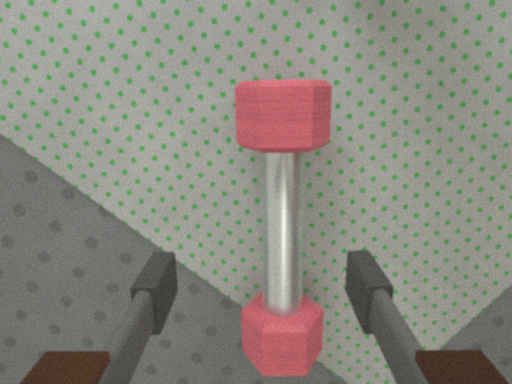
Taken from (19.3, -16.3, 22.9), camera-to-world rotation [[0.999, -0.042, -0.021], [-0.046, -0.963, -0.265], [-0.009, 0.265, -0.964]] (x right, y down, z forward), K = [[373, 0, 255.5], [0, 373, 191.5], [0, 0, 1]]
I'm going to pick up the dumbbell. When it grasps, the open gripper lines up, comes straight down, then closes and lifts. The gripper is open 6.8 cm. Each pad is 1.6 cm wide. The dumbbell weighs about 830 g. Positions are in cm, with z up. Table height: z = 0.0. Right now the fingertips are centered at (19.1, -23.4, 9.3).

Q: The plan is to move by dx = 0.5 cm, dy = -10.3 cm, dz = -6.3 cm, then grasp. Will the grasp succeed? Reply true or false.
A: false
